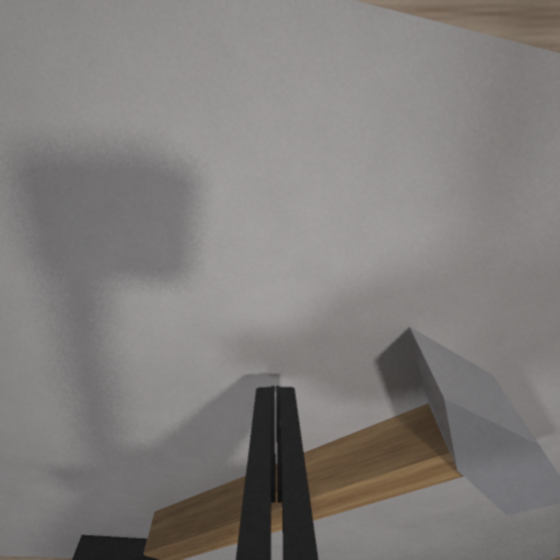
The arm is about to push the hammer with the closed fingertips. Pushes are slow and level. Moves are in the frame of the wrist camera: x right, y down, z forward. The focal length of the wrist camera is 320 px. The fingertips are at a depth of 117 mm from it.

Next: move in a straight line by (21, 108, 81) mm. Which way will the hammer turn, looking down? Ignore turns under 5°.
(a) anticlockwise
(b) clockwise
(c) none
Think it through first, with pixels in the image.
The push goes from (275, 392) to (311, 521).
In the image, it goes mostly down.
The center of mass is at (462, 446). Projected to the push's height, it's at (459, 438).
The push's line passes left of the center of mass.
Pushing down, left of the center of mass, turns it counterclockwise.
Answer: a

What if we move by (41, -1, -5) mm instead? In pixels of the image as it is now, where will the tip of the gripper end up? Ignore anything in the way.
(391, 394)

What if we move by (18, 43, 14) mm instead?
(318, 484)

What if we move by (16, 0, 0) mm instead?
(319, 392)
